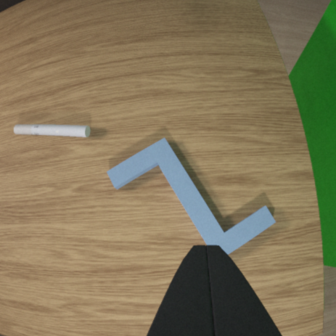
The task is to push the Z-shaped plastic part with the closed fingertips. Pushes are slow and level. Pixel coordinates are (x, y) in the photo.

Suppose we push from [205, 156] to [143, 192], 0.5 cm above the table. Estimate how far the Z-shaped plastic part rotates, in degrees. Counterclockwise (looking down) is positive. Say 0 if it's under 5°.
35

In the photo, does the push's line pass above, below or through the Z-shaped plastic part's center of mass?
Above it

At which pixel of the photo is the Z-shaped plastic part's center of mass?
[189, 197]

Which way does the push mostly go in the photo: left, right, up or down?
left
